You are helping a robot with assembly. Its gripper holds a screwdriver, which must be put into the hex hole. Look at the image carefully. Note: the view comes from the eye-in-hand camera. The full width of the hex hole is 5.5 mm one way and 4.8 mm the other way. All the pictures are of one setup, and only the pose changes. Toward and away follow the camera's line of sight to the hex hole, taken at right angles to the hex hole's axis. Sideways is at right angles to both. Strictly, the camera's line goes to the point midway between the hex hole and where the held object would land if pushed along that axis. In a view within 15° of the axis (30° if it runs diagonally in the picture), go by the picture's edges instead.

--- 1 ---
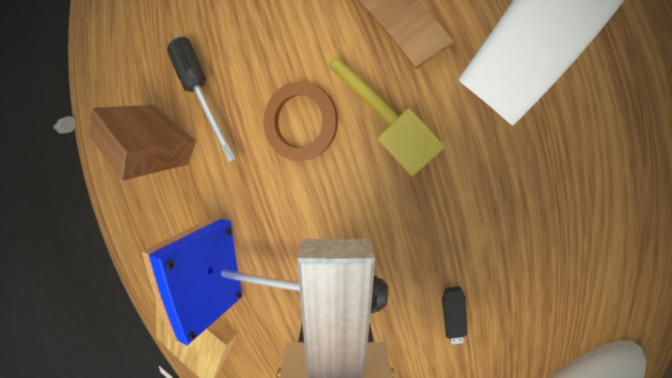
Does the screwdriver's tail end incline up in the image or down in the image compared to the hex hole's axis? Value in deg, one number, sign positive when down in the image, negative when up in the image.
-4

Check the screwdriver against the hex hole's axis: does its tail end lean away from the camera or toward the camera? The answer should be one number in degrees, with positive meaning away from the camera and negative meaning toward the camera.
-3

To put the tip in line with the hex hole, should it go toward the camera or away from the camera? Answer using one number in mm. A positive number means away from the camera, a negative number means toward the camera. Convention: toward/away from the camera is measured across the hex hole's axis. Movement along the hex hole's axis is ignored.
-1.1
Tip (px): (223, 273)
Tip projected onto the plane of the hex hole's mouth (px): (212, 269)

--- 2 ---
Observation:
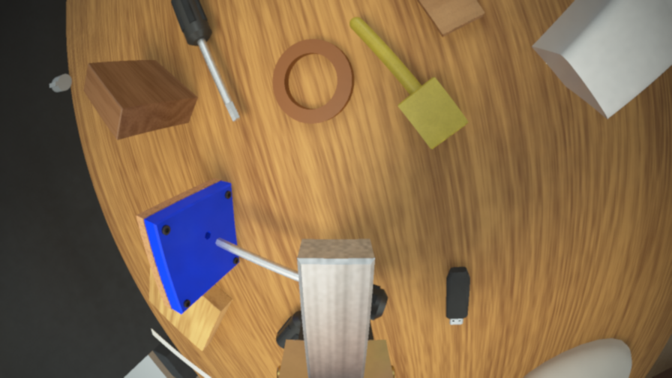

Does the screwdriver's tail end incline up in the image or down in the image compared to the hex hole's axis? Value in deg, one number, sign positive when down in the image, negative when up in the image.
4

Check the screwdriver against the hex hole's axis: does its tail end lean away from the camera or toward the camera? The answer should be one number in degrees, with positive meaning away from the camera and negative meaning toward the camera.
4

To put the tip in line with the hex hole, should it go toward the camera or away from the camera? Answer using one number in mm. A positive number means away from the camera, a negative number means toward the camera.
1.2
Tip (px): (217, 241)
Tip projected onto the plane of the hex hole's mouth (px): (206, 236)

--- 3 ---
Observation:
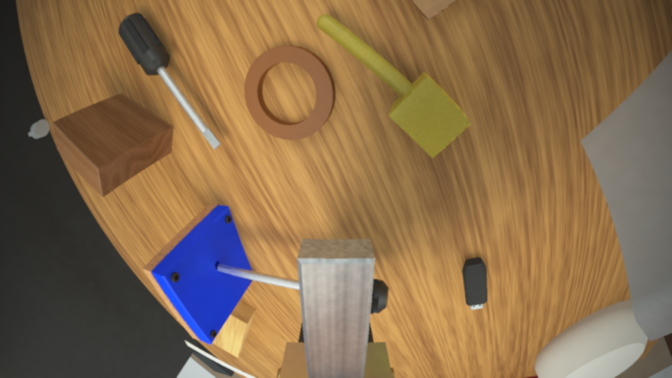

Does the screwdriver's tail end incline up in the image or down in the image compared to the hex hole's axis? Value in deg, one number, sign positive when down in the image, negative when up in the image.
0

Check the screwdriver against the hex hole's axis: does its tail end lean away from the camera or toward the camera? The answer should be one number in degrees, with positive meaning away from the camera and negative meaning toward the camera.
0

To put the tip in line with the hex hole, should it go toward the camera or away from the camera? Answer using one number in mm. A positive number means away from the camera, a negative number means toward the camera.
-1.9
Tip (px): (219, 267)
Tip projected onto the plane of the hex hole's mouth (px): (219, 267)

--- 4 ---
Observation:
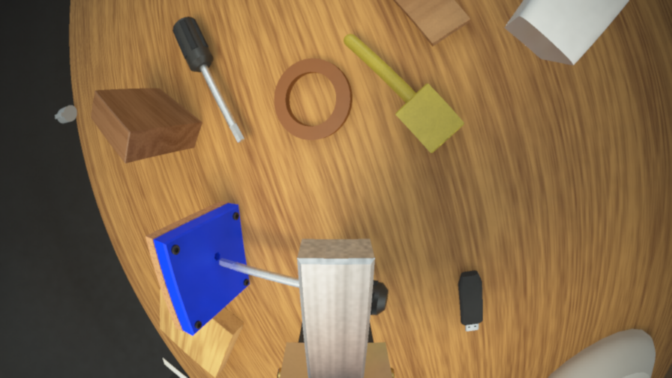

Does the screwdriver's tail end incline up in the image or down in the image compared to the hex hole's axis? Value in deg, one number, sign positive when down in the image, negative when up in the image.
0

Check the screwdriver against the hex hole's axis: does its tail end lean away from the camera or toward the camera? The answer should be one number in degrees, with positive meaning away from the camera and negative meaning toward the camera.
0

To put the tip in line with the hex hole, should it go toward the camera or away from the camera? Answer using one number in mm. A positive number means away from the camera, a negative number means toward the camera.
-2.0
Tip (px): (221, 261)
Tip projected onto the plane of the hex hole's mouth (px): (218, 260)

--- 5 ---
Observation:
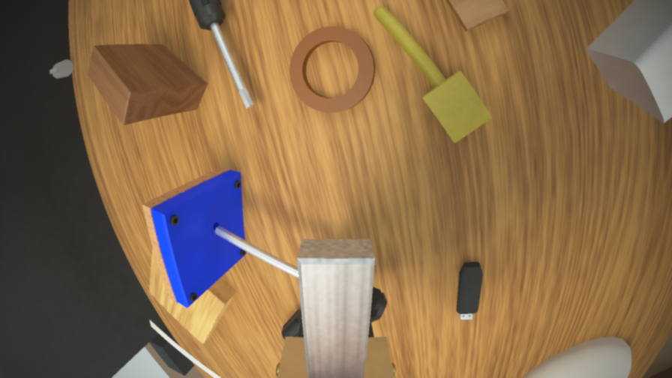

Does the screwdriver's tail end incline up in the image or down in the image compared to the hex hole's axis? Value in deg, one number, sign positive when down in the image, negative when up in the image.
8

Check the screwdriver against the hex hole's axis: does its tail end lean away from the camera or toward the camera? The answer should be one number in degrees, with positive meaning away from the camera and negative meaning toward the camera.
7

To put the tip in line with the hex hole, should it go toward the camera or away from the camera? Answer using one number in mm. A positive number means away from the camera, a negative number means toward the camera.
3.4
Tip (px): (217, 229)
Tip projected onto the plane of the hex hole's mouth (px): (211, 227)

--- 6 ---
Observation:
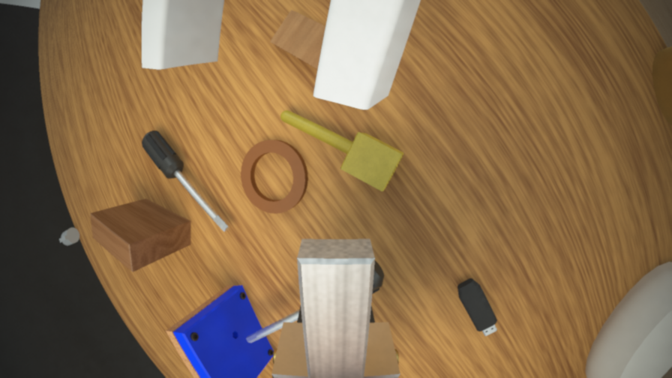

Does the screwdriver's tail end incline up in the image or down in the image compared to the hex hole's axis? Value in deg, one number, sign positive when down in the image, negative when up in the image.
-18

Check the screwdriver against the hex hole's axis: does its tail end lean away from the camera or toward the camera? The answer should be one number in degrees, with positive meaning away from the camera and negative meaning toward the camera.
-10

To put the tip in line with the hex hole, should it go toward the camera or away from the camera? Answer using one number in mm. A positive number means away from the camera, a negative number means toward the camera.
-1.6
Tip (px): (248, 339)
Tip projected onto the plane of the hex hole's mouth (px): (237, 339)

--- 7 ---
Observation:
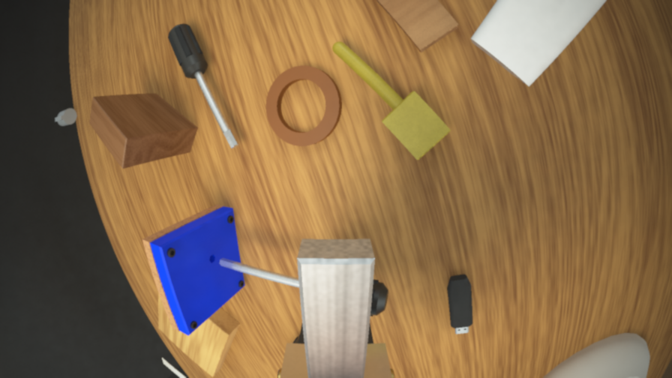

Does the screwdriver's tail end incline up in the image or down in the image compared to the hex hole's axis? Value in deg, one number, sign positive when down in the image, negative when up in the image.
0

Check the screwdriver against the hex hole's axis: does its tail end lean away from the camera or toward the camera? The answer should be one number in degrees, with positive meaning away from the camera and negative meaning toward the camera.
0

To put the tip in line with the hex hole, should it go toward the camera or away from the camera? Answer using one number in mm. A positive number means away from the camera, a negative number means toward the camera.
0.0
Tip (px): (221, 261)
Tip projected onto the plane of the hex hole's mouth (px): (212, 258)

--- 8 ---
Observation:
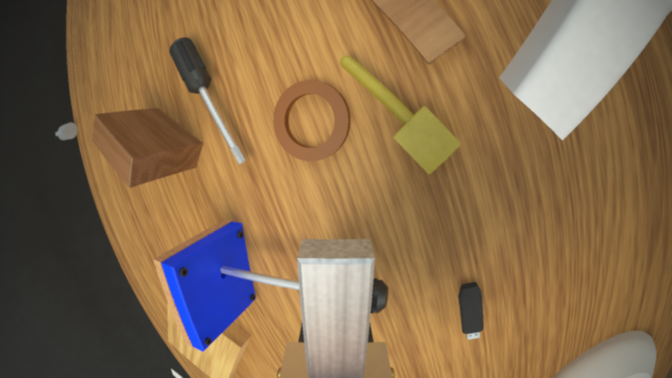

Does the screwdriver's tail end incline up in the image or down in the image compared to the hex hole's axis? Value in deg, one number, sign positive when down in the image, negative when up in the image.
-2

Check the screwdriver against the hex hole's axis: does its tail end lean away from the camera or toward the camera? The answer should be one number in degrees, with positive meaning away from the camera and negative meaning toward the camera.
-1

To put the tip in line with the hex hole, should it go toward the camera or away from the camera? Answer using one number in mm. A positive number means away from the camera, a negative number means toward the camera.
3.1
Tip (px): (222, 269)
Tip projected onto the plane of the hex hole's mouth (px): (221, 269)
